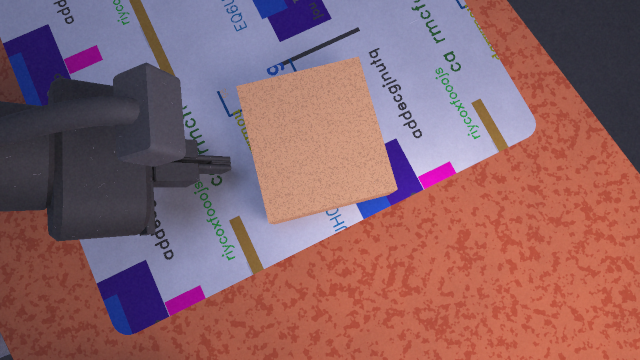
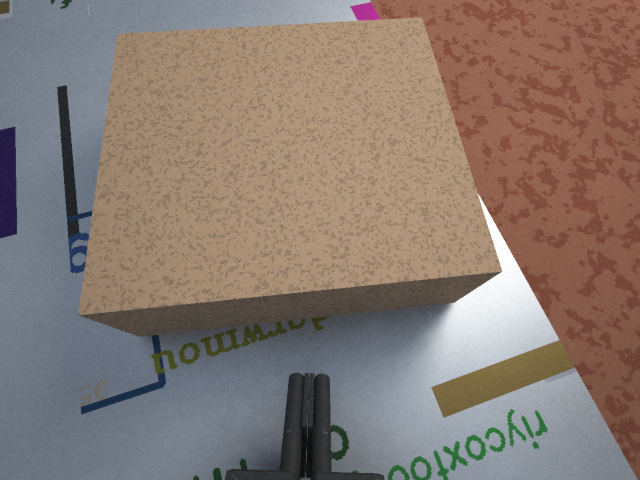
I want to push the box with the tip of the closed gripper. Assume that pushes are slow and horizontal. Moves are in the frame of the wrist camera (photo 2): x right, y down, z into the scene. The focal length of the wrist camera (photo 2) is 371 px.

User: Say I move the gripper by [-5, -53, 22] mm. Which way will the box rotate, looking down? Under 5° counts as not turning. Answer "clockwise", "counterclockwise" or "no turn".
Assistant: no turn

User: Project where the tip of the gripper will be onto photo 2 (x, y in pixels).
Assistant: [296, 229]

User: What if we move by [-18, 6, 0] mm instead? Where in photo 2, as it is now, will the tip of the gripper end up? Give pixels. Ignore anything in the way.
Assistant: [249, 419]

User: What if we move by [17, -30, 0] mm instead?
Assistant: [363, 299]
